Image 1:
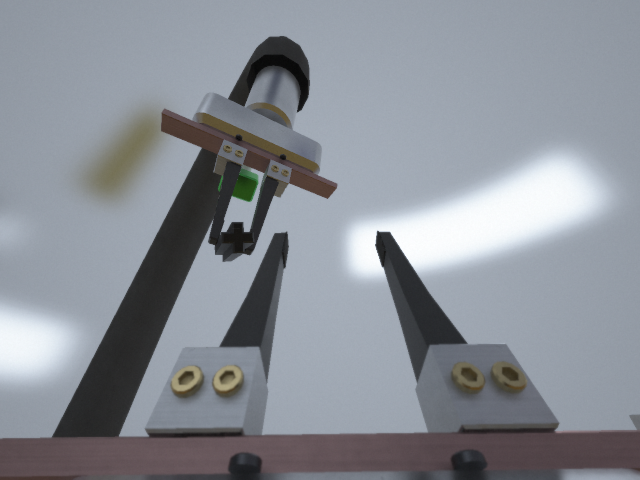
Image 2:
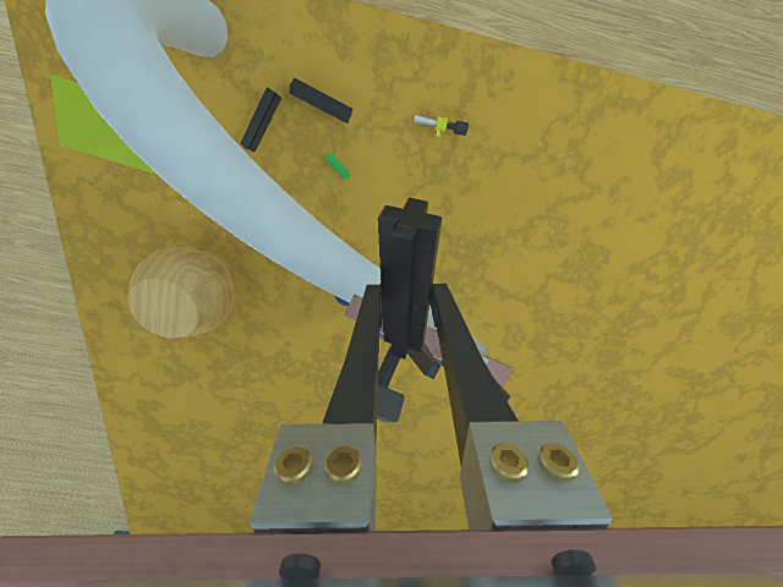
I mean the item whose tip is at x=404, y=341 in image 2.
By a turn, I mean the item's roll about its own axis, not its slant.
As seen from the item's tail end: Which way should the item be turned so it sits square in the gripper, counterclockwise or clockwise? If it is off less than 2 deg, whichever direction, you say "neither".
Counterclockwise
